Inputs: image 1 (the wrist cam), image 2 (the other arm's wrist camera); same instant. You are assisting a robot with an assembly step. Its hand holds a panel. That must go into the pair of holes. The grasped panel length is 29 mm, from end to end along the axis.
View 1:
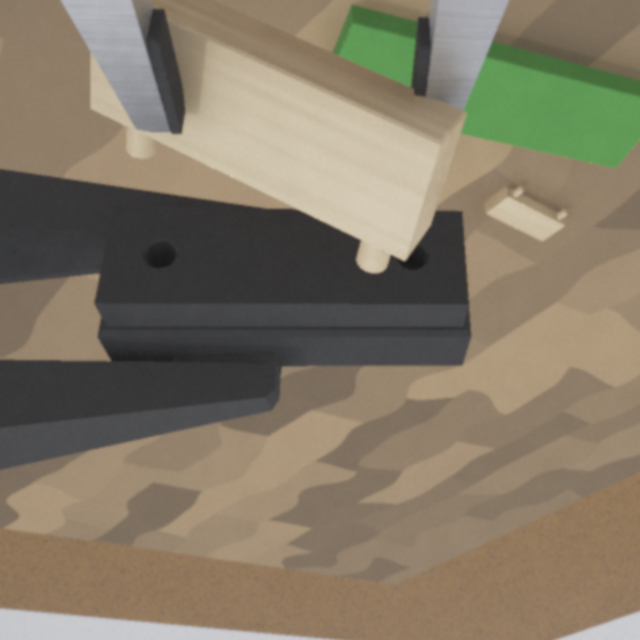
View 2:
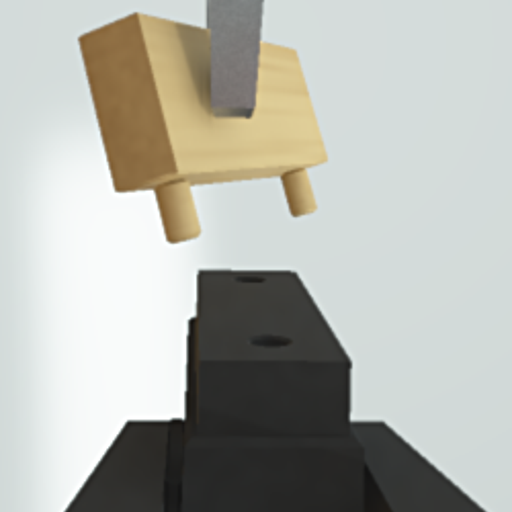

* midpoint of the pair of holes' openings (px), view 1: (288, 254)
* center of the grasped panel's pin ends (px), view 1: (253, 206)
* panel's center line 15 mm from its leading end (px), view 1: (264, 130)
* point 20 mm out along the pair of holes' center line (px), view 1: (281, 189)
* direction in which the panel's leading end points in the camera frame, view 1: [-0.23, 0.76, 0.60]
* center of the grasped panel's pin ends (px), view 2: (253, 226)
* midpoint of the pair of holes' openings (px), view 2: (258, 305)
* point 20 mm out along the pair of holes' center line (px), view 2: (262, 176)
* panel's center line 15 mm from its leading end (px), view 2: (227, 130)
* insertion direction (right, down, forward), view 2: [-0.03, 1.00, -0.07]
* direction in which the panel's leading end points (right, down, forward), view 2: [0.27, 0.94, -0.22]
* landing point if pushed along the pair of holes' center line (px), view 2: (250, 312)
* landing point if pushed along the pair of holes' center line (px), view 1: (259, 246)

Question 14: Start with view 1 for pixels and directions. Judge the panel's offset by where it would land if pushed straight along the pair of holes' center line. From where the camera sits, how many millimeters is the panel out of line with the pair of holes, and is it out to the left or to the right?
4.6 mm, to the left

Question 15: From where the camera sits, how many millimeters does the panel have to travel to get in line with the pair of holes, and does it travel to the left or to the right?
4.6 mm, to the right

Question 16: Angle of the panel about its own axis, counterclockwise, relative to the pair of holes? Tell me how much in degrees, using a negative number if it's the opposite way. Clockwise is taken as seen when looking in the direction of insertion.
-28

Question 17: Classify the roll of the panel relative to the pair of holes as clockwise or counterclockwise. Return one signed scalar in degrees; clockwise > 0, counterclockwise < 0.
28

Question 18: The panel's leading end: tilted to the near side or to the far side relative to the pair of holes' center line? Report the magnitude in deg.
15 degrees to the near side

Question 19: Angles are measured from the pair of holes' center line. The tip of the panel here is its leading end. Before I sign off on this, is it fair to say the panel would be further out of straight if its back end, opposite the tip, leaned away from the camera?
Yes

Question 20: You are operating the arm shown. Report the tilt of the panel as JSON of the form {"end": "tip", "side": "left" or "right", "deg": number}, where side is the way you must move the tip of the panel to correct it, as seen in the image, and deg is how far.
{"end": "tip", "side": "right", "deg": 13}

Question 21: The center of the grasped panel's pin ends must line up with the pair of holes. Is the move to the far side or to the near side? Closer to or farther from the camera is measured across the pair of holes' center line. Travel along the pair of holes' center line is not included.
near side

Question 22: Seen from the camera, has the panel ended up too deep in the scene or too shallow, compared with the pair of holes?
Too deep

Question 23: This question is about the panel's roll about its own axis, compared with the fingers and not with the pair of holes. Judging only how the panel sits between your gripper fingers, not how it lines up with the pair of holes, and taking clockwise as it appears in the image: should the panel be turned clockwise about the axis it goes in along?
No
